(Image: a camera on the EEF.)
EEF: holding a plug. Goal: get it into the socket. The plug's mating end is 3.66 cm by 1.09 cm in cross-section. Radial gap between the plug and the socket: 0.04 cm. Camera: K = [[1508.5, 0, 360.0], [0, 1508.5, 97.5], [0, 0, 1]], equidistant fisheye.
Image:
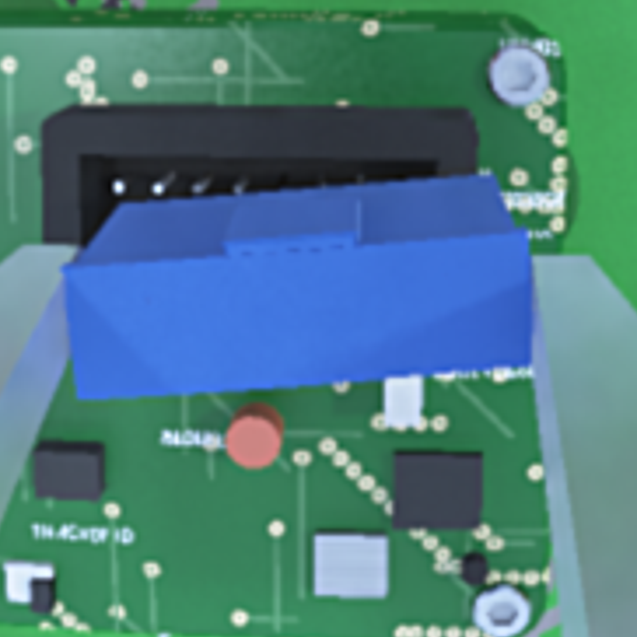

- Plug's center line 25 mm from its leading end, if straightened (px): [291, 306]
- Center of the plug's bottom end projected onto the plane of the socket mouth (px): [316, 227]
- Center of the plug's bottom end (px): [311, 243]
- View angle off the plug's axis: 14°
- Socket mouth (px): [256, 212]
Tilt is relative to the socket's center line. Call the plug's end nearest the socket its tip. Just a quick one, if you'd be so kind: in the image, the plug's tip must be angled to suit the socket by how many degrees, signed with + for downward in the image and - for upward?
+2°
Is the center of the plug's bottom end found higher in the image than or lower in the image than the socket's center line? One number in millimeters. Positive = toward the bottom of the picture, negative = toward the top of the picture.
1.4
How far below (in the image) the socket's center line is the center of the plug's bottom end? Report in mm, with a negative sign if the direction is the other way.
1.4
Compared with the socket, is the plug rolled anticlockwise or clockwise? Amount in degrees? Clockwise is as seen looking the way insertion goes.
Anticlockwise, 5°
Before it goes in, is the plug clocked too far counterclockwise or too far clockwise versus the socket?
counterclockwise
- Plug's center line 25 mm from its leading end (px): [298, 315]
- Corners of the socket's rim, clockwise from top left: [78, 154], [438, 159], [436, 270], [80, 263]
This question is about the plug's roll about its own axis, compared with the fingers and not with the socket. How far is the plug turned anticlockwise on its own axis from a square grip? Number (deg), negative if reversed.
5
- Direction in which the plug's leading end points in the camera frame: [0.01, -0.14, 0.99]
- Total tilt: 2°
